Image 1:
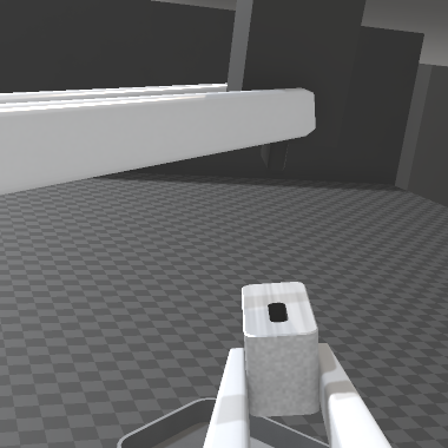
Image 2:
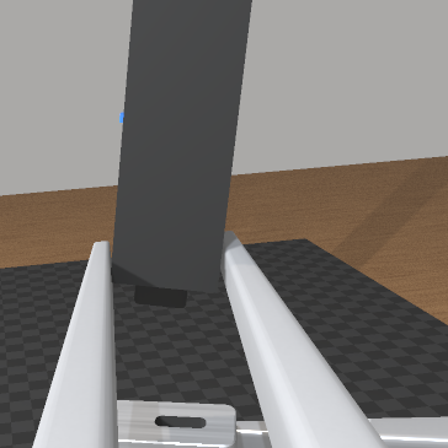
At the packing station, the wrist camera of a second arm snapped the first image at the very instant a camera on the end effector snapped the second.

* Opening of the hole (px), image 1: [277, 312]
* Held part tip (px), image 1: [272, 162]
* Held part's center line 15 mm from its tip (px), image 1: [285, 74]
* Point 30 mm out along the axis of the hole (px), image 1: [270, 149]
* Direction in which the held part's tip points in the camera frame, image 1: [-0.11, 0.86, 0.49]
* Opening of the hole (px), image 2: [180, 421]
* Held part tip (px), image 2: [159, 303]
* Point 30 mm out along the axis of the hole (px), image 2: [172, 292]
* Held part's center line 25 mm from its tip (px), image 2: [172, 174]
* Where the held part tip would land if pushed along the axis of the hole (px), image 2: [167, 420]
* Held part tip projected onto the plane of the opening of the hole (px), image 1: [278, 307]
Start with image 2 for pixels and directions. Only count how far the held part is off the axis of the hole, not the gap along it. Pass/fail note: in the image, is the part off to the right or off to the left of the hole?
Off to the left
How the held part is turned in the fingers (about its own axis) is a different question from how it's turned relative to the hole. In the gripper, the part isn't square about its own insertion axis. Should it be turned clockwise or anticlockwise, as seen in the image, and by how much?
anticlockwise, 3°
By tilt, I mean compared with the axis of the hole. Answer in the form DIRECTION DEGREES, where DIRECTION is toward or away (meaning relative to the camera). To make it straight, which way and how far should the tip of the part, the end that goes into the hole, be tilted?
away 10
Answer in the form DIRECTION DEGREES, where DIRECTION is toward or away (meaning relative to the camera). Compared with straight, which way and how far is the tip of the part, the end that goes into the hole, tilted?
toward 10
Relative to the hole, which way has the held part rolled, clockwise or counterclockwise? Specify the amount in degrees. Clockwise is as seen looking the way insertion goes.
6° counterclockwise
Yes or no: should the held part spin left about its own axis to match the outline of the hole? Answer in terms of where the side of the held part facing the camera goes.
Yes
